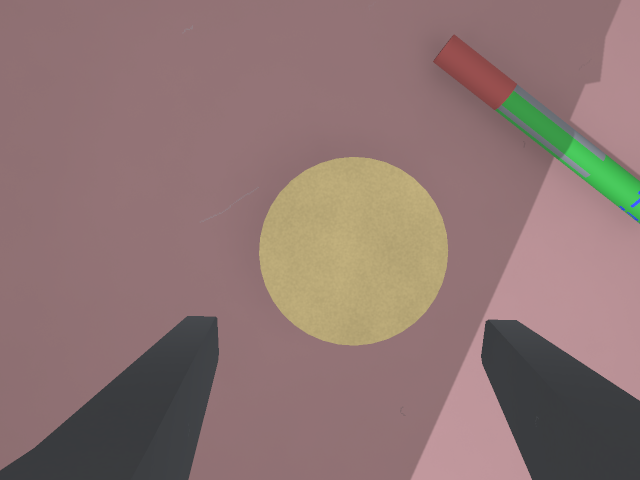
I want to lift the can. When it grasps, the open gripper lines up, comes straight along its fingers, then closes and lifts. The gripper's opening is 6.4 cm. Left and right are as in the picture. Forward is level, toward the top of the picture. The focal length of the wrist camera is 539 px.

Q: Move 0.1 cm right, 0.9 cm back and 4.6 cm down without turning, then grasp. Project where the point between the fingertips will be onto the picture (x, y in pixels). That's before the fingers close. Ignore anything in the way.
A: (345, 330)

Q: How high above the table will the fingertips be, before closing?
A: 11.0 cm

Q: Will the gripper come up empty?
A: Yes
